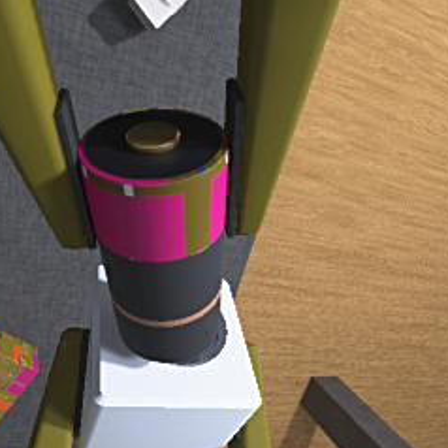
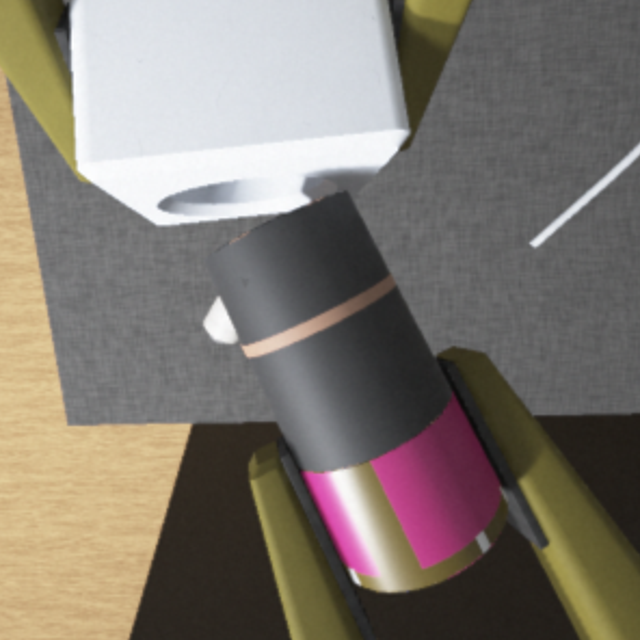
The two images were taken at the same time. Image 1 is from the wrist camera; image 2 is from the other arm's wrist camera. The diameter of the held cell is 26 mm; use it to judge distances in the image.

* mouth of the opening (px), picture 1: (174, 318)
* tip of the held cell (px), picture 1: (169, 320)
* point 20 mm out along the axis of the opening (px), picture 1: (197, 268)
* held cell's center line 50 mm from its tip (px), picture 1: (153, 140)
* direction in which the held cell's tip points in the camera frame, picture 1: [0.02, 0.68, 0.73]
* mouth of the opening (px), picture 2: (247, 199)
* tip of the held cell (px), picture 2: (275, 226)
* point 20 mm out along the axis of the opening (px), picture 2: (260, 314)
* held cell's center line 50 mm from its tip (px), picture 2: (423, 527)
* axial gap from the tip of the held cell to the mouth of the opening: 6.1 mm
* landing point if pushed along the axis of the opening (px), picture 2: (271, 189)
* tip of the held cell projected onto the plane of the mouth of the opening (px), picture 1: (162, 334)
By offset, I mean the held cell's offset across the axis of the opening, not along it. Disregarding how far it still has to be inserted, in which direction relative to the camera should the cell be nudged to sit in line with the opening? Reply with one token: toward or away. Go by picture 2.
away
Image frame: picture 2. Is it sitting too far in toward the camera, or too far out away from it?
Too far in toward the camera
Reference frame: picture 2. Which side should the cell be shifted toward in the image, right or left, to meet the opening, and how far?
Left, 4.1 mm
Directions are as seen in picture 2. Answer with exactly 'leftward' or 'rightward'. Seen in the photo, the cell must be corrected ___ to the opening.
leftward
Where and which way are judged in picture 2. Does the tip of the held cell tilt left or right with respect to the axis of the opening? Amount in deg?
left, 20°
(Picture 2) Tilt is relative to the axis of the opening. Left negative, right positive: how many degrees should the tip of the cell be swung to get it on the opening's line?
20°
